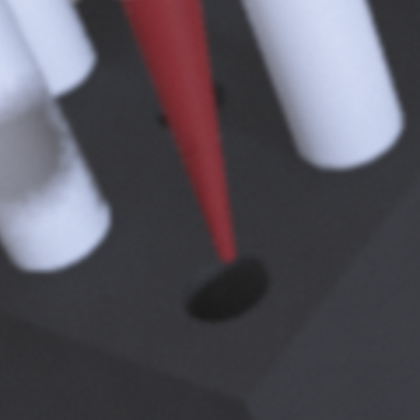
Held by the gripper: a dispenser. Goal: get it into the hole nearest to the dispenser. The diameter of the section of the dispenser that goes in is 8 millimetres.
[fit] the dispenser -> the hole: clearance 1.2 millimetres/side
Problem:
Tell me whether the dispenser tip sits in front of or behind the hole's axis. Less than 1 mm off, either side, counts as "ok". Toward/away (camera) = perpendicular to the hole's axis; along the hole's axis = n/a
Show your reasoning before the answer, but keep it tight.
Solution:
Tip at [227, 257], hole at [226, 288]
Gap along the axis ≈ 8.1 mm
Pushed straight in, it lands at [250, 310]
Its miss has a component of 30.2 px toward the viewer
Scale that way ≈ 6.03 px/mm
Offset = 30.2 / 6.03 = 5.0 mm
So: in front

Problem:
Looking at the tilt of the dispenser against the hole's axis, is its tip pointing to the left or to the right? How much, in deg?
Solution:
left, 8 degrees

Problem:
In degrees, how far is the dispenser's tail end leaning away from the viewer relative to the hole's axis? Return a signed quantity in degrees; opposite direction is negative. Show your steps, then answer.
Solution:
Tip at [227, 257]
20 mm back along its center line: [184, 89]
If it were straight, that would be at [164, 112]
The difference has a component of 15.8 px away from the viewer
At about 5.48 px/mm, that's 15.8 / 5.48 = 2.9 mm
Its tail end leans asin(2.9 / 20) = 8° that way, so its tip points toward the viewer
So: 8

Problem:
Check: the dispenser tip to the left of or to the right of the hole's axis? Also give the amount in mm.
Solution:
right, 1.4 mm
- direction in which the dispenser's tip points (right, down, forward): [0.20, 0.89, 0.40]
